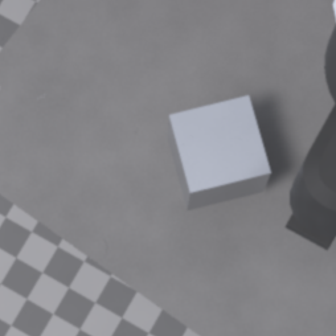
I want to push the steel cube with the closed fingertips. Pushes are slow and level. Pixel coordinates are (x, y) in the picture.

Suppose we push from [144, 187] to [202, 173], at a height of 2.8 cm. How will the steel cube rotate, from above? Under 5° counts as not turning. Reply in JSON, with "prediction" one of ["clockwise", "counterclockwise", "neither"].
{"prediction": "counterclockwise"}
